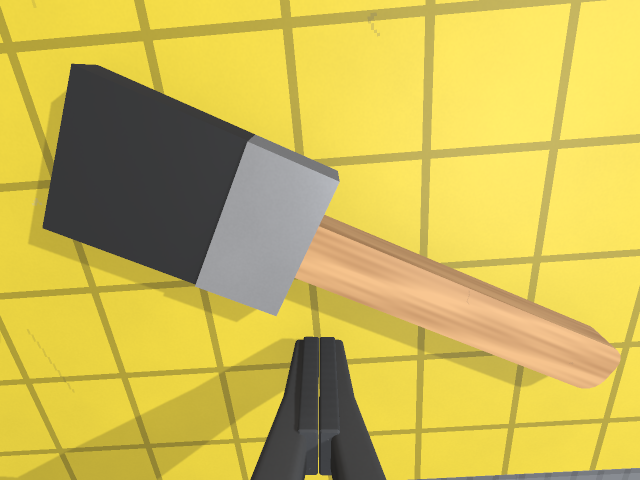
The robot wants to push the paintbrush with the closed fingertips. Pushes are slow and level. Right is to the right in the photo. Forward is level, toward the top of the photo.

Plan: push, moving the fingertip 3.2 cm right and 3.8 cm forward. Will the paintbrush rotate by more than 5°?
Yes.

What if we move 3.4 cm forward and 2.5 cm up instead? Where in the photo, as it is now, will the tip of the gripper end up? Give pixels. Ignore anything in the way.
(318, 310)

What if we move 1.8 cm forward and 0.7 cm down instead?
(319, 298)

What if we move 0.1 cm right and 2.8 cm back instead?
(322, 415)
